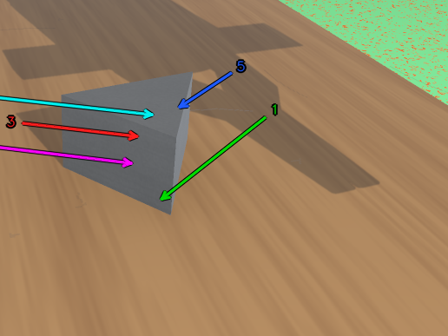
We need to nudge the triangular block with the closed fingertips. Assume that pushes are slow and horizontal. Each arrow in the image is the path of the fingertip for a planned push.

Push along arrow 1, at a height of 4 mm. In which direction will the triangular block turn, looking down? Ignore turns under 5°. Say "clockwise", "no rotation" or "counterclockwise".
clockwise

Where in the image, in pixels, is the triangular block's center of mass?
(142, 136)

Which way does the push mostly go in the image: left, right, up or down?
left

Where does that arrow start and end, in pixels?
From (264, 117) to (161, 198)
